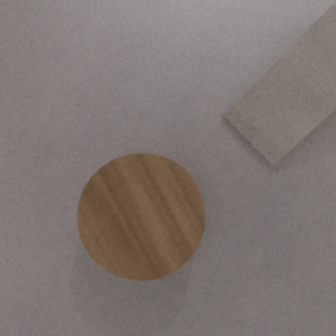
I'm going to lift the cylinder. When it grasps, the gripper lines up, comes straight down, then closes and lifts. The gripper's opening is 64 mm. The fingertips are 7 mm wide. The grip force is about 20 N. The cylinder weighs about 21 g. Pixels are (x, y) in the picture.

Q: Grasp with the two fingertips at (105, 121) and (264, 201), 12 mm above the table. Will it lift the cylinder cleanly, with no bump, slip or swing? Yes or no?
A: No
